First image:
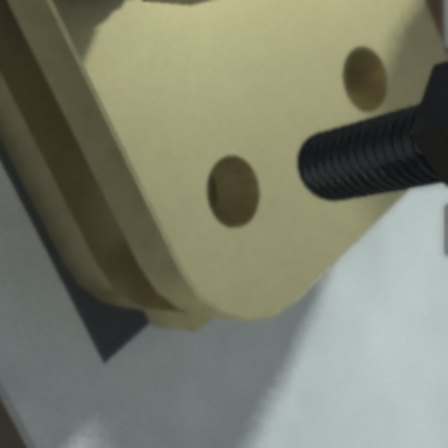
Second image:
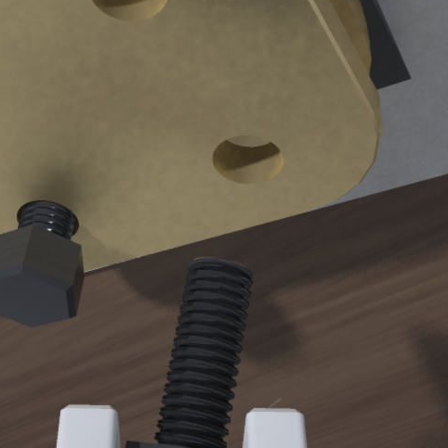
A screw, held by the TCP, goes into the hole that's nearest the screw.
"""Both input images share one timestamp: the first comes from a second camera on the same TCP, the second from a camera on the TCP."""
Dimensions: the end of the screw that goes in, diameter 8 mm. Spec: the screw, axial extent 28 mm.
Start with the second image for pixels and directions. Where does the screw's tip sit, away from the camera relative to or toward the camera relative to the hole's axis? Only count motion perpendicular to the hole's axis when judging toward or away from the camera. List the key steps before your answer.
The second image: tip at [221, 269], hole at [247, 160]
The first image: tip at [327, 166], hole at [233, 191]
Let g be the gap along the axis, d the offset away from the second image's camera, and s the offset to the right in the second image
s ≈ -2.5 mm
In the second image it looks 12.9 mm out along the axis: 0.73 g + 0.69 d + 0.01 s = 12.9
In the first image it looks 9.7 mm out along the axis: 0.74 g - 0.67 d + 0.01 s = 9.7
Solving: g = 15.4 mm, d = 2.5 mm
=> away

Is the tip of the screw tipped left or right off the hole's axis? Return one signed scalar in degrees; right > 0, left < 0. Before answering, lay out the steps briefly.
Tip at [221, 269]
10 mm back along its center line: [206, 353]
If it were straight, that would be at [216, 344]
The difference has a component of 10.1 px left
At about 9.09 px/mm, that's 10.1 / 9.09 = 1.1 mm
Its back end leans asin(1.1 / 10) = 6° that way, so its tip points right
=> 6

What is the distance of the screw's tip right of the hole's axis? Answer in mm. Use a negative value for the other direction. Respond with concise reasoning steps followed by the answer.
Tip at [221, 269], hole at [247, 160]
Gap along the axis ≈ 15.4 mm
Pushed straight in, it lands at [227, 172]
Its miss has a component of 19.3 px left
Scale that way ≈ 7.75 px/mm
Offset = 19.3 / 7.75 = 2.5 mm
=> -2.5

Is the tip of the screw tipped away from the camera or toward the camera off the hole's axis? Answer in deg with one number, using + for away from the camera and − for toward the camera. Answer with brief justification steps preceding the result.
If it were straight, the screw would be seen about 54° from end-on
It's seen about 70° from end-on
Its back end leans 70 - 54 = 16° away from the camera, so its tip points toward the camera
=> -16
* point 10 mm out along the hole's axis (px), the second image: [245, 220]
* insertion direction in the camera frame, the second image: [0.11, -0.67, 0.74]
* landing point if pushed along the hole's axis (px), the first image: [217, 172]

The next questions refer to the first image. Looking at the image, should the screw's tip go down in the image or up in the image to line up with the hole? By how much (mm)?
2.5 mm down

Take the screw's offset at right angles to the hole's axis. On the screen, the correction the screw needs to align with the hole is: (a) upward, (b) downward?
(b) downward
